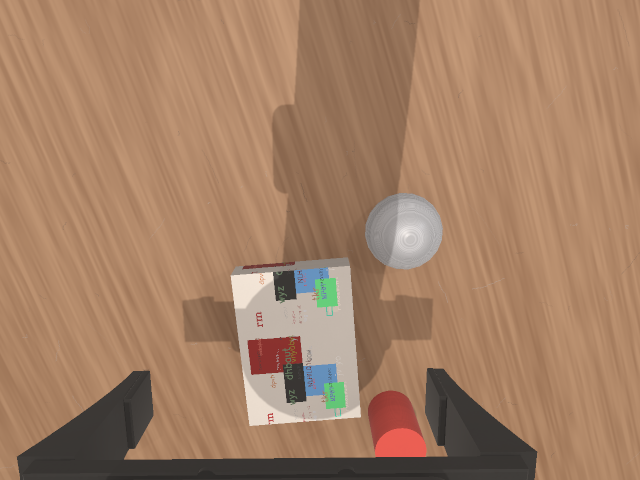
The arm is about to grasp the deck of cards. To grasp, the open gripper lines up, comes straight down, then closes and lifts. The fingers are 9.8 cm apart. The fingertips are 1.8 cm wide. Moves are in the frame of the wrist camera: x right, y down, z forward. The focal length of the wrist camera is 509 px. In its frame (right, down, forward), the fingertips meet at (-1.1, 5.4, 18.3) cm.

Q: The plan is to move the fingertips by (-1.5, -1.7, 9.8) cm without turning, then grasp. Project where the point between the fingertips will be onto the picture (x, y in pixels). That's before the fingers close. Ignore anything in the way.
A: (272, 308)

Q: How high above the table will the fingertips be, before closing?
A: 1.0 cm

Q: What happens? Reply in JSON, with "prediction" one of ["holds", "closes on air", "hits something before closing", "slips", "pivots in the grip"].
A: {"prediction": "holds"}

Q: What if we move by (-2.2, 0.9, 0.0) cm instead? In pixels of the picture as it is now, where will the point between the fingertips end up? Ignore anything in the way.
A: (228, 415)

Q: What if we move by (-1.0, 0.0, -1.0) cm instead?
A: (258, 400)

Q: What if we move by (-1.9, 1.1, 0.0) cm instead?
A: (236, 421)

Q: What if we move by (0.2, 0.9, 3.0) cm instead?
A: (298, 390)

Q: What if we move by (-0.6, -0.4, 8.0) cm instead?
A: (286, 337)

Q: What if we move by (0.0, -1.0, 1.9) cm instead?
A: (292, 351)

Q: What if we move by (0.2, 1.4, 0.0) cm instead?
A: (294, 430)
